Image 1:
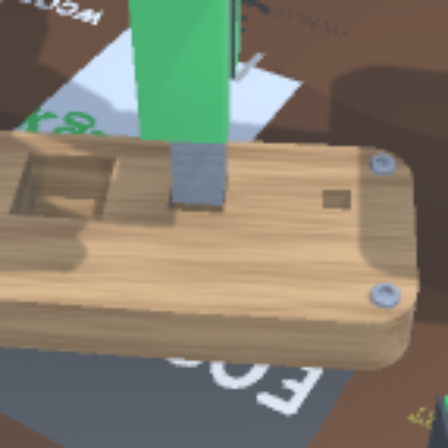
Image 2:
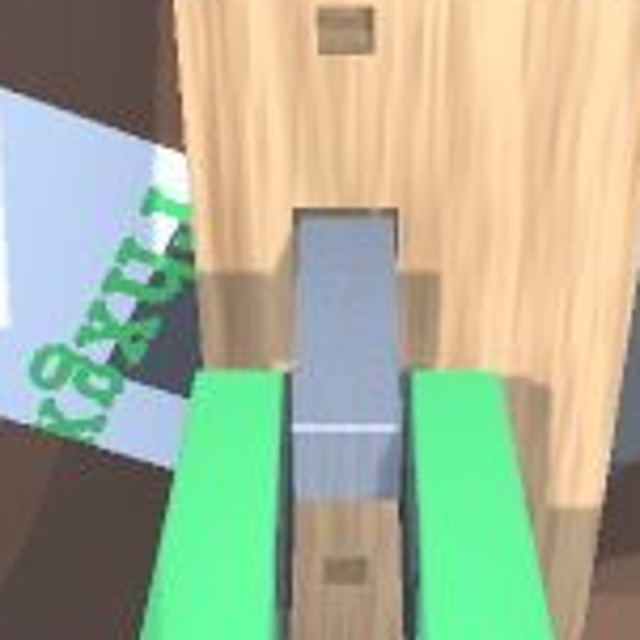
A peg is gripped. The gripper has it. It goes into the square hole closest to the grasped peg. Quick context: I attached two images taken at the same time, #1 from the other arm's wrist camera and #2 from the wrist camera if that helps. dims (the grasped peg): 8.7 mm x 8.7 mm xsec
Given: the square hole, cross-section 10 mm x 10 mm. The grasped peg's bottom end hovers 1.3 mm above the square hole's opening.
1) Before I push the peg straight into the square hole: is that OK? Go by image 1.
Yes. It's lined up and straight, so guide it straight in.
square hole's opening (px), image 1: x=198, y=192
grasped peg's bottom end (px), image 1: x=200, y=187
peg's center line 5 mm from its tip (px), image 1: x=199, y=166
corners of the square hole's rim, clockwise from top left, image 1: x=174, y=172, x=228, y=175, x=223, y=213, x=167, y=210
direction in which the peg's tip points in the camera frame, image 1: [0.02, 0.73, 0.68]
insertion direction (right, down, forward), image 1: [0.03, 0.74, 0.67]
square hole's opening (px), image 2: x=345, y=246
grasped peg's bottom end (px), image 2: x=346, y=252
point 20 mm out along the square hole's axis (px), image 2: x=344, y=404
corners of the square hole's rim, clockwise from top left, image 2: x=292, y=206, x=398, y=207, x=396, y=285, x=295, y=285
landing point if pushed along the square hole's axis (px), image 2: x=347, y=243
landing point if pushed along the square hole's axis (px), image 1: x=200, y=192
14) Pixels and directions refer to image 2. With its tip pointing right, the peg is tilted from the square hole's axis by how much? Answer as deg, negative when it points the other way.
0
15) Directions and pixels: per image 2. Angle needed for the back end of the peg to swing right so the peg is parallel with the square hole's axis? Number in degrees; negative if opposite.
0
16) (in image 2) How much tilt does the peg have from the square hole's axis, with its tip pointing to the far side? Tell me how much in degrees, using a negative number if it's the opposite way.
1
